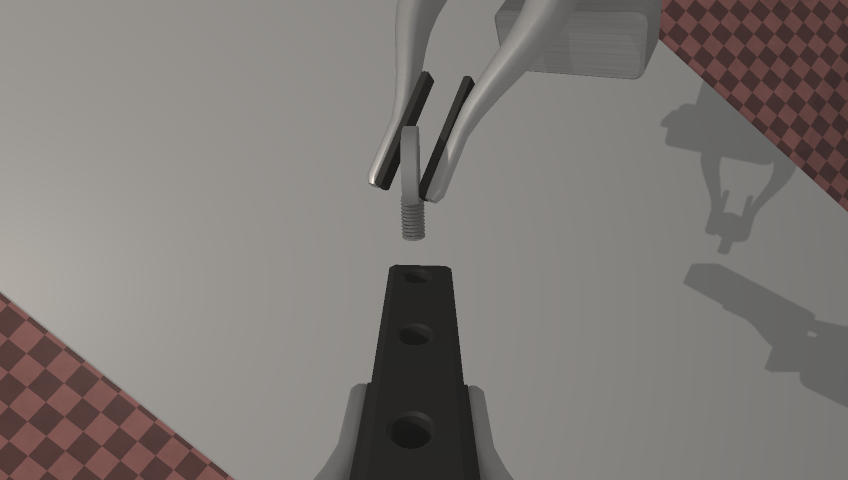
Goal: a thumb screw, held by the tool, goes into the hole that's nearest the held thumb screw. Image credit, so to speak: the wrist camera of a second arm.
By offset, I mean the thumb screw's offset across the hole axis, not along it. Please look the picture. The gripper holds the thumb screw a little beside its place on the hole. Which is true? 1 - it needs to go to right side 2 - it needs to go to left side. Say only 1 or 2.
1

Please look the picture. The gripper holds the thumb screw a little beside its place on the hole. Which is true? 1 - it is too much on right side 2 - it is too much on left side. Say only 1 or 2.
2

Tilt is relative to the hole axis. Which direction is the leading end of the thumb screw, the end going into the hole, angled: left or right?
right

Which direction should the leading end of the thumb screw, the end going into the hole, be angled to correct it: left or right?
left

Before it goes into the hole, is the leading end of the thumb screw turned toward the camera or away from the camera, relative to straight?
toward

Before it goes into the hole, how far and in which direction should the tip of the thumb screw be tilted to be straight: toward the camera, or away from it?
2° away from the camera

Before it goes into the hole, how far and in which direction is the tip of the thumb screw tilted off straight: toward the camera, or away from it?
2° toward the camera

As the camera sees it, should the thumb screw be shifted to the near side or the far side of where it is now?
the far side

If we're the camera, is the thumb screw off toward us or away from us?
toward us

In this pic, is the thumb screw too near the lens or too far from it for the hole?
Too near
